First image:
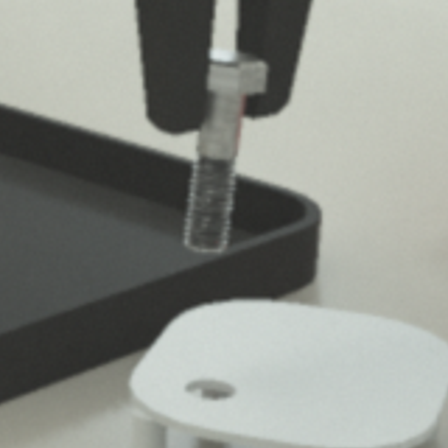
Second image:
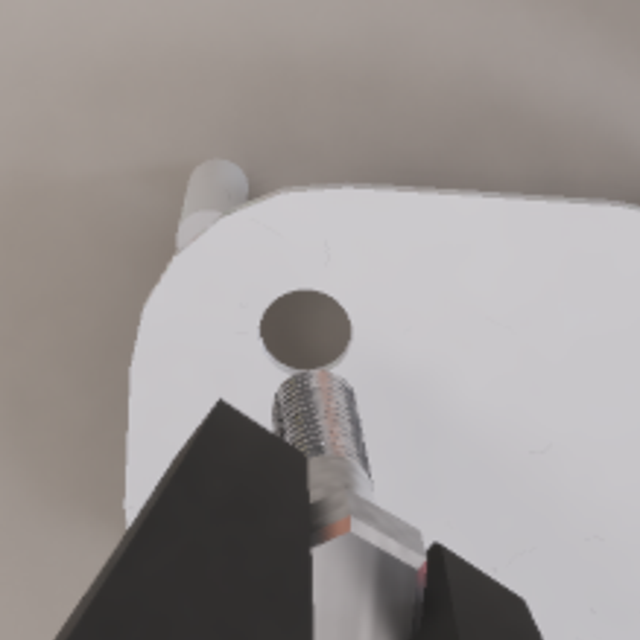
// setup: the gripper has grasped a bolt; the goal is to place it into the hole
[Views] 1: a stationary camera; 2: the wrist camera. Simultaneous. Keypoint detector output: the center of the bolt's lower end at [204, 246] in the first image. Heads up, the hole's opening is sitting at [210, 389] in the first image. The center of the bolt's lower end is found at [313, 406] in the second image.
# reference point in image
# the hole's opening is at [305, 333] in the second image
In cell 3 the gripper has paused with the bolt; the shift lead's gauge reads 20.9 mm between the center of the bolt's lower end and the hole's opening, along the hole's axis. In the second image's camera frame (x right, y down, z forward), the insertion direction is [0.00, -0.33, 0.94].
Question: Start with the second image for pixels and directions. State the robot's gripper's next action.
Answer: Swing the bolt's back end 4 degrees left and 3 degrees closer to the camera, pivoting on its leading end. Move the bolt 0.8 mm left and 2.4 mm farther from the camera. Then push it straight in.
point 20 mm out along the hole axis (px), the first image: [219, 256]
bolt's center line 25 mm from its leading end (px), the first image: [227, 71]
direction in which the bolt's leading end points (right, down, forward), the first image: [-0.11, 0.96, 0.24]
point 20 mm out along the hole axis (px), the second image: [301, 432]
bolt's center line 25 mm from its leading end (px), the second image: [341, 584]
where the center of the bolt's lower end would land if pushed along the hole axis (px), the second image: [316, 305]
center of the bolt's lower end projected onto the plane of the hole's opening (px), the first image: [195, 384]

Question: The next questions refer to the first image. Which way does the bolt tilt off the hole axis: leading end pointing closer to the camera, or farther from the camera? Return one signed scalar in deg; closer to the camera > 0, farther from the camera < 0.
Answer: 4

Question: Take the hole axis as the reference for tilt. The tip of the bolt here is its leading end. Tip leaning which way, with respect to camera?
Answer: Toward the camera.
